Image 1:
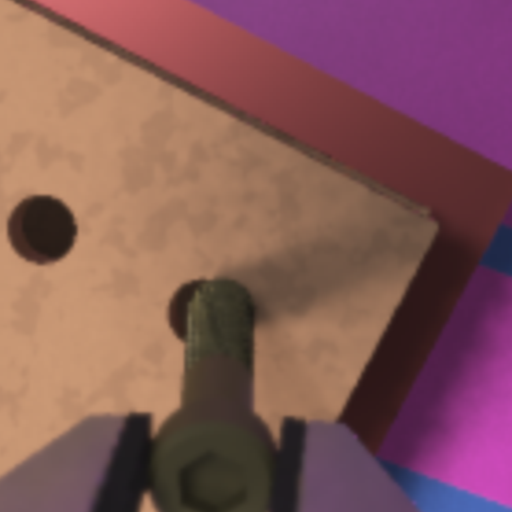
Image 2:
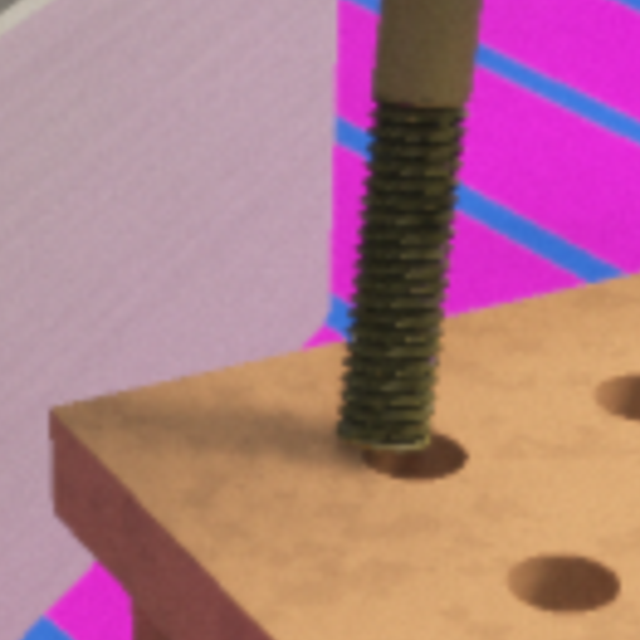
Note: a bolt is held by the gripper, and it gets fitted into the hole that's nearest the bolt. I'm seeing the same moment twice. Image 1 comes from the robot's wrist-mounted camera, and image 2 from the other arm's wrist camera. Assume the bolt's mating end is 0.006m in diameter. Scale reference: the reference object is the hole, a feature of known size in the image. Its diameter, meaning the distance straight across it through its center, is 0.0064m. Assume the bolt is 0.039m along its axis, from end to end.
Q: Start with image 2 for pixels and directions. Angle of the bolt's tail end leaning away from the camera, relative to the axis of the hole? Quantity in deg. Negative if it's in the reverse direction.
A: 12

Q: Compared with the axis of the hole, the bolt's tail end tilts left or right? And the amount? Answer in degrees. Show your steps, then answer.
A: Tip at (382, 439)
20 mm back along its center line: (420, 98)
If it were straight, that would be at (396, 117)
The difference has a component of 22.8 px right
At about 17.77 px/mm, that's 22.8 / 17.77 = 1.3 mm
Its tail end leans asin(1.3 / 20) = 4° that way, so its tip points left
=> 4° right

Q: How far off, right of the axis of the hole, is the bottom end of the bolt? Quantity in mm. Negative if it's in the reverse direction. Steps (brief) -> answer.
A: Tip at (382, 439), hole at (414, 455)
Gap along the axis ≈ 0.8 mm
Pushed straight in, it lands at (382, 450)
Its miss has a component of 32.6 px left
Scale that way ≈ 16.61 px/mm
Offset = 32.6 / 16.61 = 2.0 mm
=> -2.0

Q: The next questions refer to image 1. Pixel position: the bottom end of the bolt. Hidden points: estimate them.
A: (222, 307)

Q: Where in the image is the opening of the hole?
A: (202, 313)

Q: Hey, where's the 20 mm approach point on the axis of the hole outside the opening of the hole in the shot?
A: (180, 341)

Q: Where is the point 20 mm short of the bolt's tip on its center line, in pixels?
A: (218, 387)

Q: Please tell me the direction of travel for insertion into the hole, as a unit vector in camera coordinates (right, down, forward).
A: [0.03, -0.09, 1.00]

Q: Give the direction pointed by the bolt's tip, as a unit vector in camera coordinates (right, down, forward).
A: [-0.03, -0.30, 0.95]

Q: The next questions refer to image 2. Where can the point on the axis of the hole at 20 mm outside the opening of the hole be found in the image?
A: (431, 134)

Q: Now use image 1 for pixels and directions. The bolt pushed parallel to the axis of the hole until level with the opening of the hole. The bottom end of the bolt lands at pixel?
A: (223, 306)
